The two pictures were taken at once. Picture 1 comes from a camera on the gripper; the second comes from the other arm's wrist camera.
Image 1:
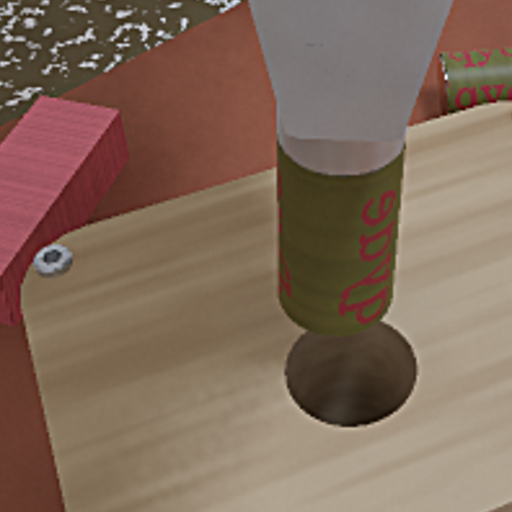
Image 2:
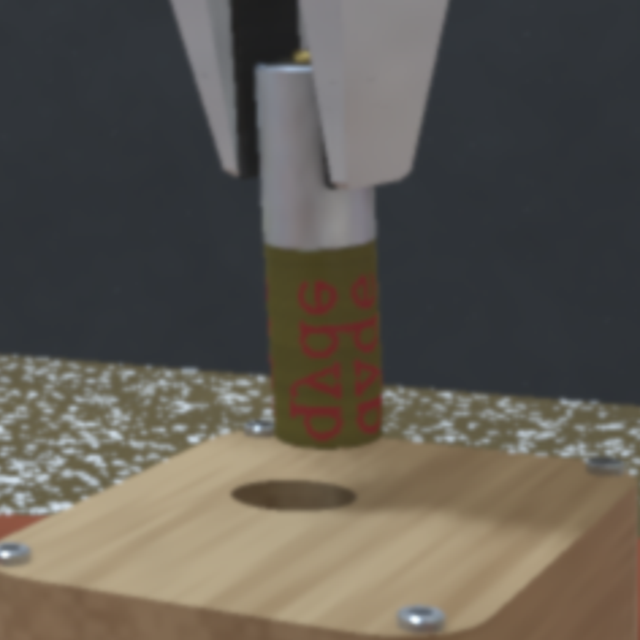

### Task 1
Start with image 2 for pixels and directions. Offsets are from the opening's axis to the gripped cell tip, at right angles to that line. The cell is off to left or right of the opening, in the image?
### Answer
Right
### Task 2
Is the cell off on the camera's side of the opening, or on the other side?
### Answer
the camera's side
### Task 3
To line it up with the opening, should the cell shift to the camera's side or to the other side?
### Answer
the other side
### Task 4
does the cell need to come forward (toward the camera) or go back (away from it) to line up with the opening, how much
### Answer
back, 2.3 mm
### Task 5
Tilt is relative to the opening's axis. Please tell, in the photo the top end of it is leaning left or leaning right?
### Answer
left
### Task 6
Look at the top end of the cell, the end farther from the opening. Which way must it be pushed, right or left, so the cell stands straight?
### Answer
Right
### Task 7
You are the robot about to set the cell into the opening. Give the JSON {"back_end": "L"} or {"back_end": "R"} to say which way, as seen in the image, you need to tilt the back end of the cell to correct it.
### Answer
{"back_end": "R"}
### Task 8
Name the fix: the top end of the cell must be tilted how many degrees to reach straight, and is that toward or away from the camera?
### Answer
3.3 degrees away from the camera
